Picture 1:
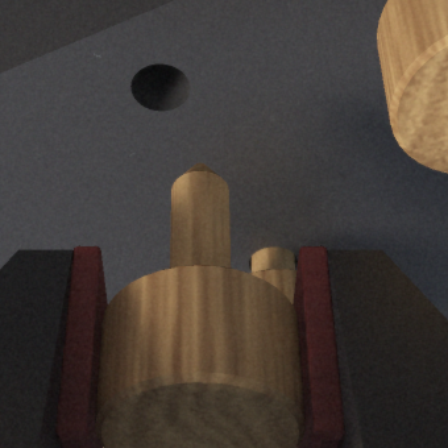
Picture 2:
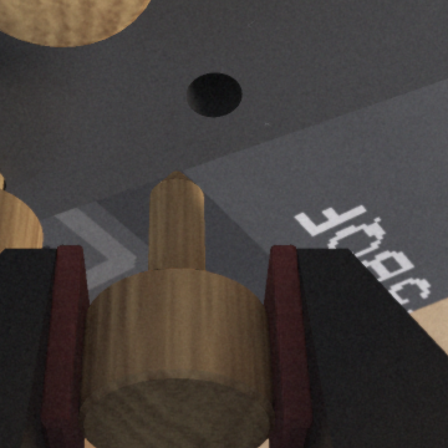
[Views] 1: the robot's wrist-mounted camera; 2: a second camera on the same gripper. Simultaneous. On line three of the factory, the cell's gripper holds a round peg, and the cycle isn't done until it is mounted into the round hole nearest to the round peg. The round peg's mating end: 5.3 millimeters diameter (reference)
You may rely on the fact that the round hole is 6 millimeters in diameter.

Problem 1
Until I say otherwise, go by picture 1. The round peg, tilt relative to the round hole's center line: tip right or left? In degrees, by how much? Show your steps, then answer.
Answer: Tip at [200, 167]
20 mm back along its center line: [200, 341]
If it were straight, that would be at [200, 341]
The difference has a component of 0.1 px left
At about 12.34 px/mm, that's 0.1 / 12.34 = 0.0 mm
Its tail end leans asin(0.0 / 20) = 0° that way
Answer: 0°
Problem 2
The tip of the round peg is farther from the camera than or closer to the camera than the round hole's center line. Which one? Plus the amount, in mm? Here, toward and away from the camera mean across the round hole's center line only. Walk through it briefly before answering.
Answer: Picture 1: tip at [200, 167], round hole at [160, 88]
Picture 2: tip at [176, 175], round hole at [214, 95]
Let g be the gap along the axis, d the offset away from picture 1's camera, and s the offset to the right in picture 1
s ≈ 4.0 mm
In picture 1 it looks 7.0 mm out along the axis: 0.64 g + 0.77 d - 0.02 s = 7.0
In picture 2 it looks 7.5 mm out along the axis: 0.64 g - 0.77 d - 0.07 s = 7.5
Solving: g = 11.6 mm, d = -0.5 mm
Answer: 0.5 mm closer
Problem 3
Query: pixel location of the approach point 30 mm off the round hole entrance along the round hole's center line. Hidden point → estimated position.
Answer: [151, 328]
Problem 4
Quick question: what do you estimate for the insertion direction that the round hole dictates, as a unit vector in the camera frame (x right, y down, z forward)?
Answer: [0.00, -0.81, 0.59]
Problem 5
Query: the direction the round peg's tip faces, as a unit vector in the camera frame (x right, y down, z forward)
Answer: [0.00, -0.81, 0.59]
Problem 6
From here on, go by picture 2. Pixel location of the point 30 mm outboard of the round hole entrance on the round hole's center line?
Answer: [222, 322]
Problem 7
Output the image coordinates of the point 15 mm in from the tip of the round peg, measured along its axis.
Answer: [176, 294]
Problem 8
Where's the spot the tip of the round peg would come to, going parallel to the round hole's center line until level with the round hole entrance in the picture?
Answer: [176, 98]
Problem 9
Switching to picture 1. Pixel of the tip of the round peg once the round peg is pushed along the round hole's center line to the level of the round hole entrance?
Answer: [200, 85]
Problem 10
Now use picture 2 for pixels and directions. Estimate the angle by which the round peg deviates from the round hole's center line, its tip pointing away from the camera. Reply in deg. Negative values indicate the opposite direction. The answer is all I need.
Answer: 0
